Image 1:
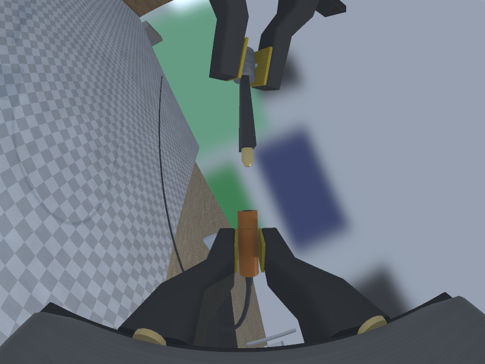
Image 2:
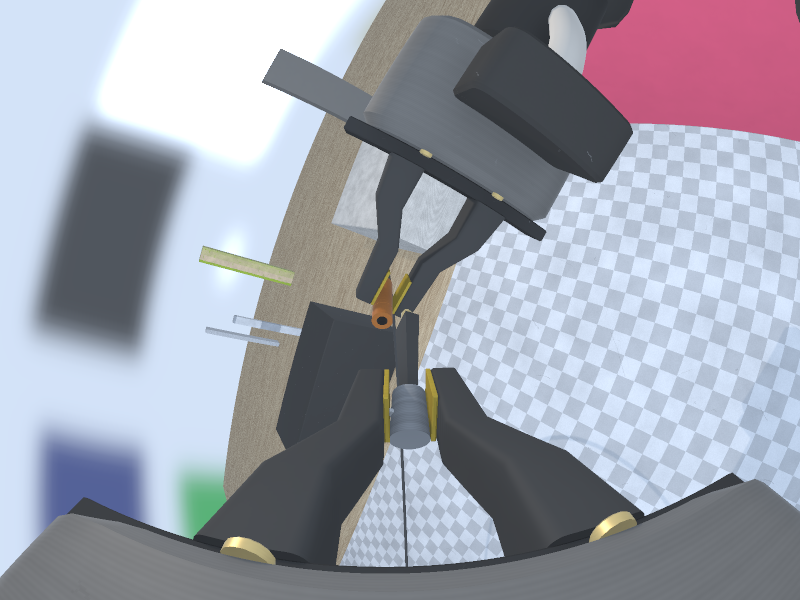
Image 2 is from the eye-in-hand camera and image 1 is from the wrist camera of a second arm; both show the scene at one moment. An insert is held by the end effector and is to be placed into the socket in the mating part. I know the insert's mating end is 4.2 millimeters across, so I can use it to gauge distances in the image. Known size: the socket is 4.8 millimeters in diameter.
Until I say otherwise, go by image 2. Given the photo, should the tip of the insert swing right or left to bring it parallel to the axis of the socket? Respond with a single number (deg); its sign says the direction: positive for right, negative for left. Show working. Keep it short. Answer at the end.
Tip at (406, 311)
50 mm back along its center line: (409, 434)
If it were straight, that would be at (414, 429)
The difference has a component of 4.8 px left
At about 4.0 px/mm, that's 4.8 / 4.0 = 1.2 mm
Its back end leans asin(1.2 / 50) = 1° that way, so its tip points right
So: -1
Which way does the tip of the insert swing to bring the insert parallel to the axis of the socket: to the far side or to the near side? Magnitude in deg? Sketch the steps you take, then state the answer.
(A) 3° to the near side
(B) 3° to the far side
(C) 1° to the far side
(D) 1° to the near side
If it were straight, the insert would be seen about 36° from end-on
It's seen about 39° from end-on
Its back end leans 39 - 36 = 3° to the far side, so its tip points to the near side
So: B
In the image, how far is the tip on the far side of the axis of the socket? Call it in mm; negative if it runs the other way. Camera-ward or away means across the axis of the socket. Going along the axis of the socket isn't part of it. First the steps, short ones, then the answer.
Image 2: tip at (406, 311), socket at (382, 320)
Image 1: tip at (247, 166), socket at (247, 210)
Let g be the gap along the axis, d the offset away from image 2's camera, and s the offset to the right in image 2
s ≈ 9.7 mm
In image 2 it looks -3.8 mm out along the axis: 0.61 g + 0.79 d - 0.04 s = -3.8
In image 1 it looks 15.5 mm out along the axis: 1.0 g + 0.07 d - 0.04 s = 15.5
Solving: g = 17.1 mm, d = -17.5 mm
So: -17.5
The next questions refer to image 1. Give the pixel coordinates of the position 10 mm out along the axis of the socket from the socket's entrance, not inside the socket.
(246, 188)
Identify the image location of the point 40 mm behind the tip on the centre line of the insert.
(243, 73)
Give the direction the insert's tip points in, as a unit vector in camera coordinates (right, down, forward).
[0.03, 0.99, -0.11]
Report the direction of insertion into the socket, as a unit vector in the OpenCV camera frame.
[0.03, 1.00, -0.06]
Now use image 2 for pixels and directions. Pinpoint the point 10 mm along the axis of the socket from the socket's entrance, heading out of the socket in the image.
(381, 335)
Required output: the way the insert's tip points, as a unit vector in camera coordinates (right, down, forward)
[0.00, -0.60, 0.80]
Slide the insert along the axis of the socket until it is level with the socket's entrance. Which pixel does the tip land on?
(404, 285)
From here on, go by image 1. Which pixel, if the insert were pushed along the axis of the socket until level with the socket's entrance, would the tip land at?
(249, 215)
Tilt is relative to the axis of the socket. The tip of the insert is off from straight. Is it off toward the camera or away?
toward
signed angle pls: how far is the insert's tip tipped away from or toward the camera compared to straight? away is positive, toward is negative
-3°
